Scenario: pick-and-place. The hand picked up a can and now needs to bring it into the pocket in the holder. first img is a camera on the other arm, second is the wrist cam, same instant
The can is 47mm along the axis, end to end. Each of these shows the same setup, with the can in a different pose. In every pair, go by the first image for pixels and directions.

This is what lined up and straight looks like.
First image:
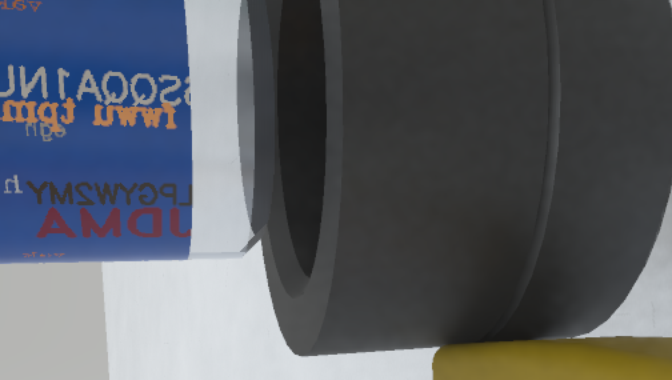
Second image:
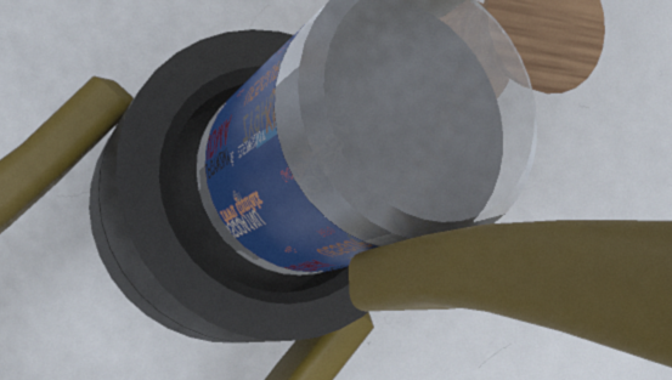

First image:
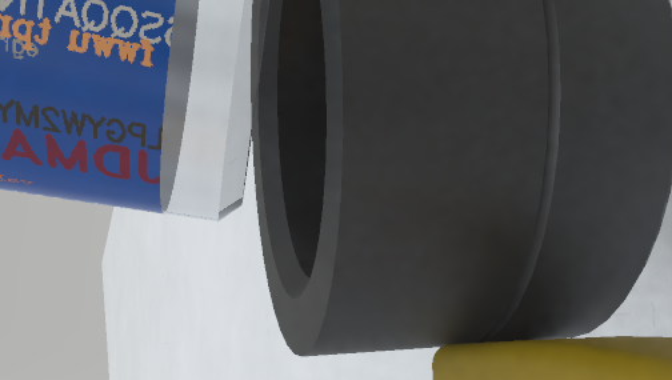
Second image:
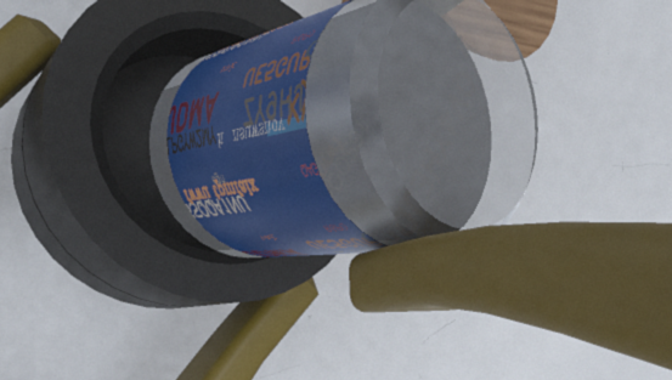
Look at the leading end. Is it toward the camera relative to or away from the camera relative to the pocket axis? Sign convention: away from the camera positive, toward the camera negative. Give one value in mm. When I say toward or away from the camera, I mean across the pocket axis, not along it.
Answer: -1
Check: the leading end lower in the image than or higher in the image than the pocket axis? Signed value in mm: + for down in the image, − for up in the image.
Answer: -3

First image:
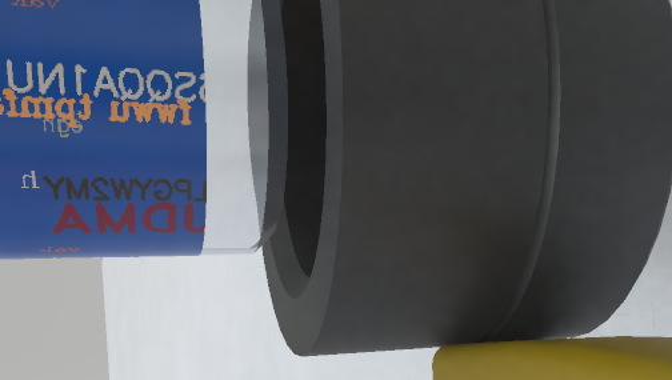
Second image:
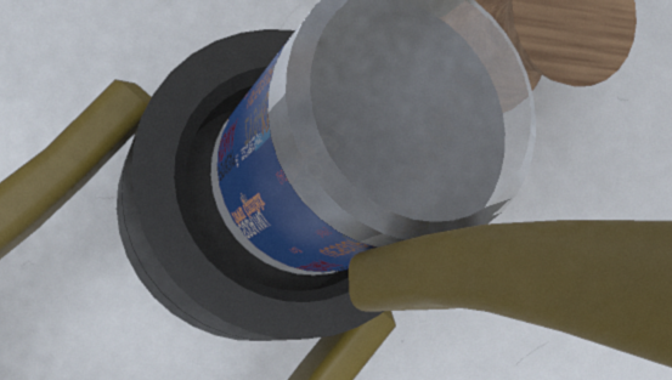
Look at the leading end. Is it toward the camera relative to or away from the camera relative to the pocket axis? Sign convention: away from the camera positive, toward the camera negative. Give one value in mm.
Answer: 0
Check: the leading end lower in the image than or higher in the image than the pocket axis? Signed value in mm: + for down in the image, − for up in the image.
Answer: 0

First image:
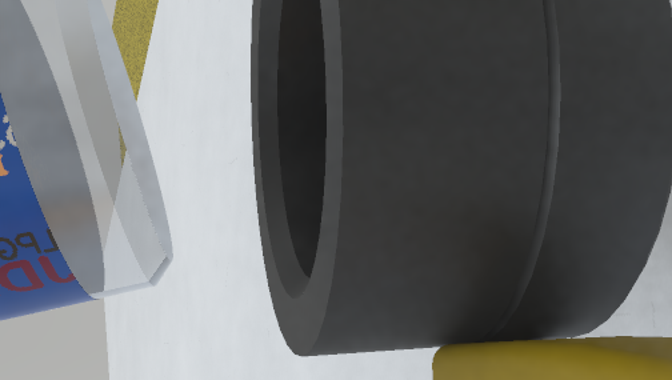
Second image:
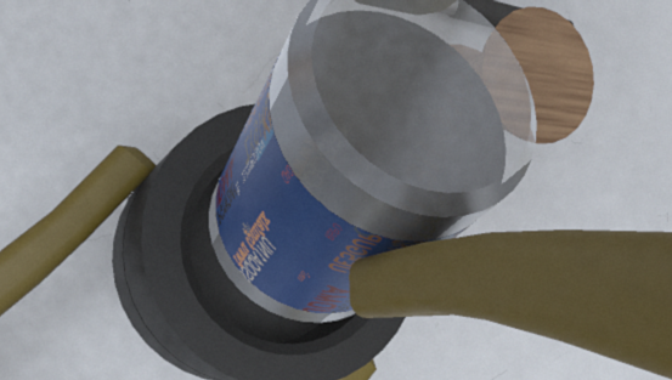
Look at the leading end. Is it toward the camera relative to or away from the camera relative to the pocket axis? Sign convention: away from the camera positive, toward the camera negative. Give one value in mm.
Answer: -3
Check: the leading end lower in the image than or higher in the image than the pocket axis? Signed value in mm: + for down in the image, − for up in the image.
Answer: 2

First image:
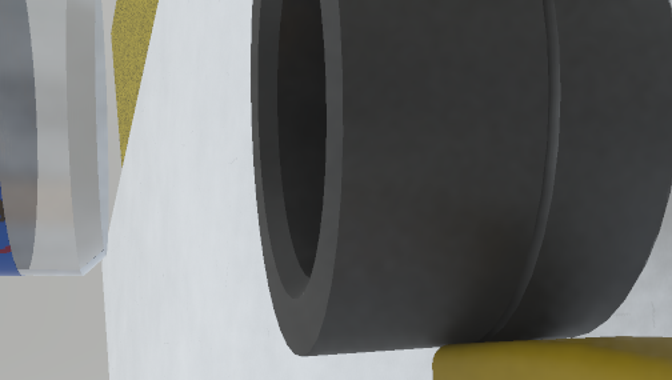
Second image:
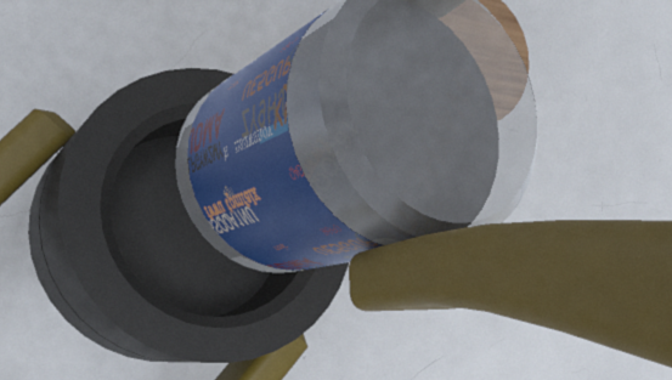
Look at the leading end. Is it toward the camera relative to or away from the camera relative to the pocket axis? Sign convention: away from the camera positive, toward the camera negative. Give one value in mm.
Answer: 3
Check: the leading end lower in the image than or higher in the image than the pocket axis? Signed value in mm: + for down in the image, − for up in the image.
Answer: 2

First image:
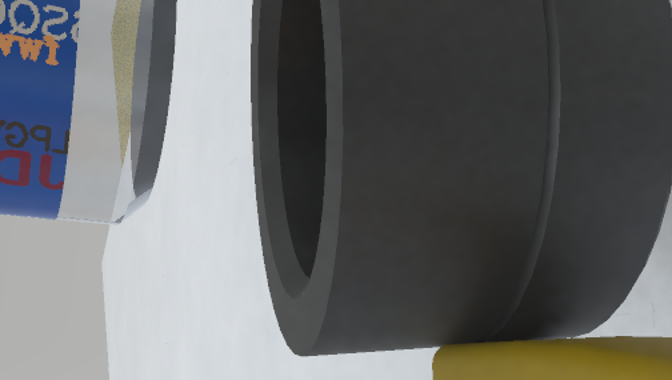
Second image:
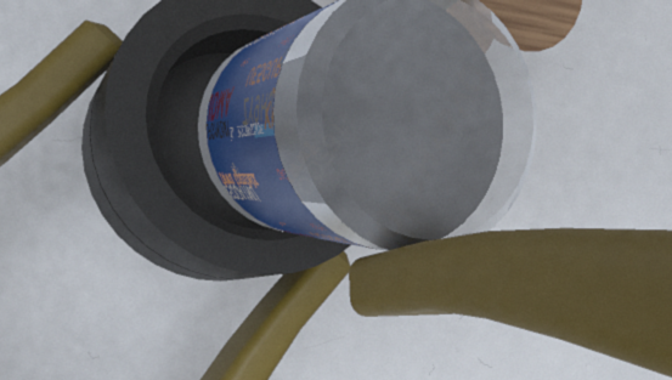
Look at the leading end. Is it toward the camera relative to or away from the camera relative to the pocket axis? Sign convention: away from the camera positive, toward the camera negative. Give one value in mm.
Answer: -2
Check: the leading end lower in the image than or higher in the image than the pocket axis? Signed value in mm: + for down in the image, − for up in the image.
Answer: -3
